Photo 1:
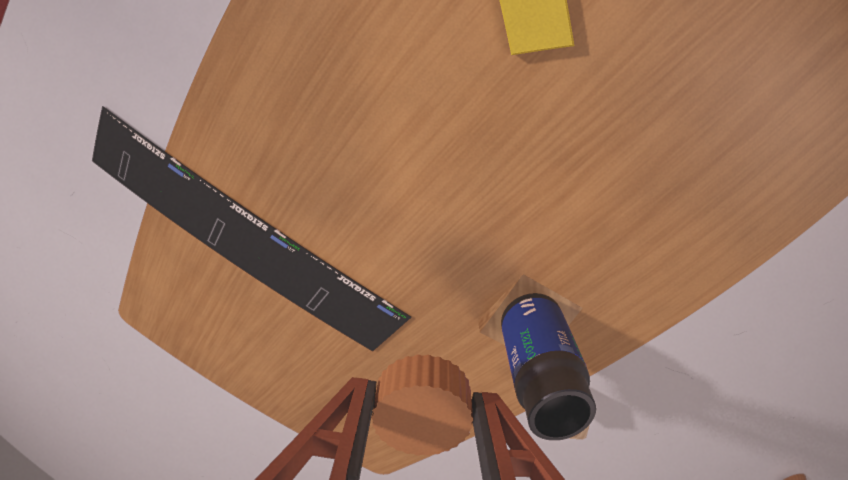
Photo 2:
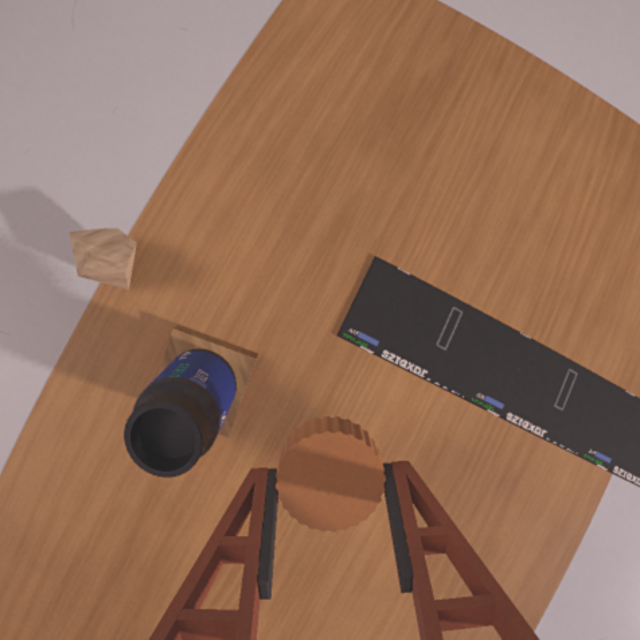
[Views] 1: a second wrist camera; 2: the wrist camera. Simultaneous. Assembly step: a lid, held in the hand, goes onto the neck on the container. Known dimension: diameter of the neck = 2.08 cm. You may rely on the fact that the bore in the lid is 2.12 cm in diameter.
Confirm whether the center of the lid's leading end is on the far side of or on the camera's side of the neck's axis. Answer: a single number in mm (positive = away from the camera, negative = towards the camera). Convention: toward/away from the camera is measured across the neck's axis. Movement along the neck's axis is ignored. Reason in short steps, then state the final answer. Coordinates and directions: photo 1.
Photo 1: leading end at (423, 391), neck at (562, 417)
Photo 2: leading end at (329, 464), neck at (162, 440)
Let g be the gap along the axis, d the offset away from photo 1's camera, and s the offset to the right in photo 1
s ≈ -37.3 mm
In photo 1 it looks -17.3 mm out along the axis: 0.71 g + 0.69 d + 0.13 s = -17.3
In photo 2 it looks -17.7 mm out along the axis: 0.41 g - 0.5 d + 0.76 s = -17.7
Solving: g = 1.8 mm, d = -19.9 mm
Answer: -19.9
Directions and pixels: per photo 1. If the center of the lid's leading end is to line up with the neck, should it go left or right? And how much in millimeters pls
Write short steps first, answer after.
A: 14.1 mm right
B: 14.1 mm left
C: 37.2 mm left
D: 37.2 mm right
Leading end at (423, 391), neck at (562, 417)
Gap along the axis ≈ 1.8 mm
Pushed straight on, it lands at (423, 387)
Its miss has a component of 133.6 px left
Scale that way ≈ 3.59 px/mm
Offset = 133.6 / 3.59 = 37.2 mm
Answer: D
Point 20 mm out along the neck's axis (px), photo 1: (577, 467)
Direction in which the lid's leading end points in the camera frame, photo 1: [0.03, -0.39, 0.92]
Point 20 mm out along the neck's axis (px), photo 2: (142, 470)
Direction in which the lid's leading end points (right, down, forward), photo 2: [0.00, -0.13, 0.99]
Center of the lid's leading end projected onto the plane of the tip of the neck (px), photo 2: (329, 461)
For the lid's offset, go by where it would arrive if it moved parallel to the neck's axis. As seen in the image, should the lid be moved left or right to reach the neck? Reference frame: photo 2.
Left
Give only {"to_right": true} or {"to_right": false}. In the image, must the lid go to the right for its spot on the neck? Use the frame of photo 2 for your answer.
{"to_right": false}
